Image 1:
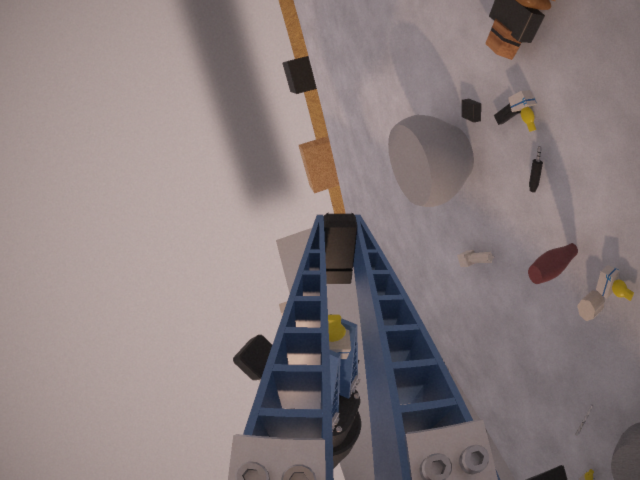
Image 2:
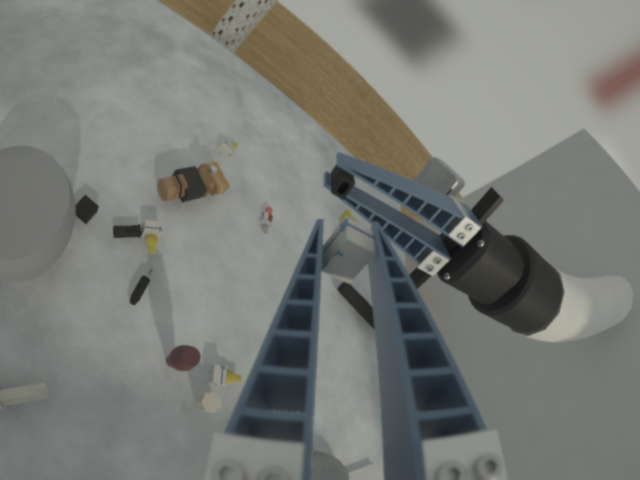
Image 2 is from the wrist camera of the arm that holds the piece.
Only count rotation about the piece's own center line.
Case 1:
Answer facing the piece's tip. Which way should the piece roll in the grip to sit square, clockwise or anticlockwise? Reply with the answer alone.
clockwise
